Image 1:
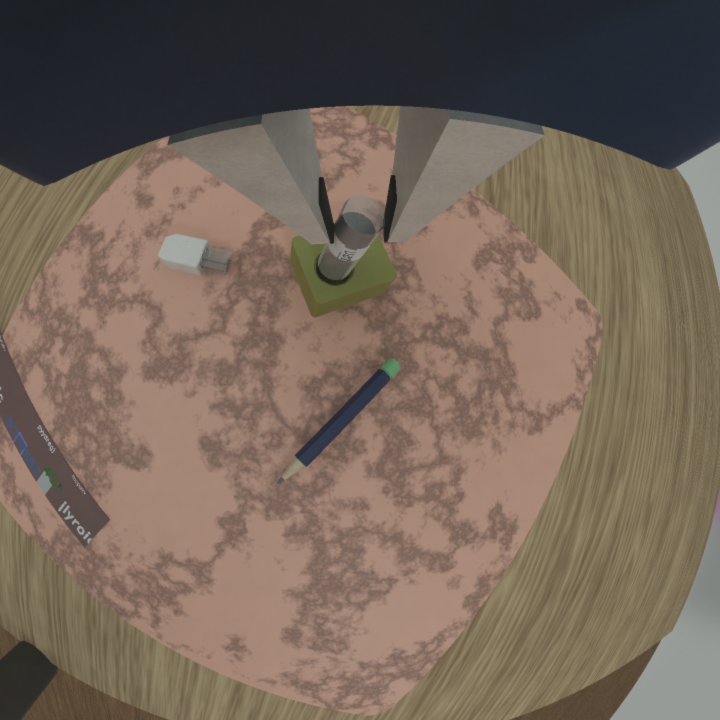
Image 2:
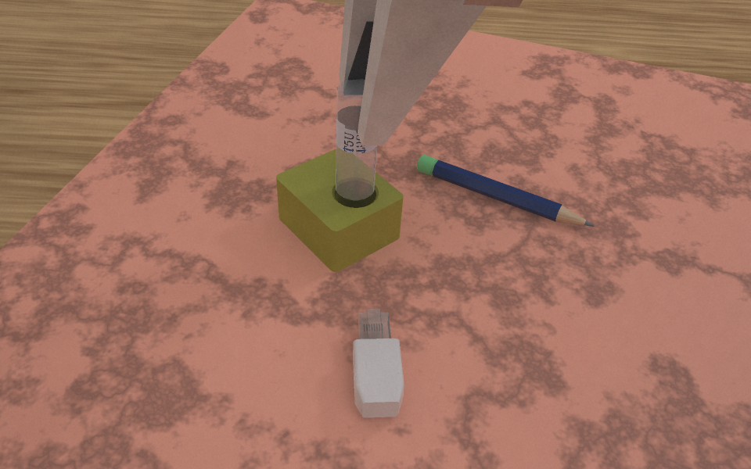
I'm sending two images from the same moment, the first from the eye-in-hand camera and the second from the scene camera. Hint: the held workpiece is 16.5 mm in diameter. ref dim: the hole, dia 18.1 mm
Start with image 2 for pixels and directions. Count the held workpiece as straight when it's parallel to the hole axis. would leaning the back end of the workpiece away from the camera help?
no
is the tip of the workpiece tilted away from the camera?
no
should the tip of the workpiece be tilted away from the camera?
yes
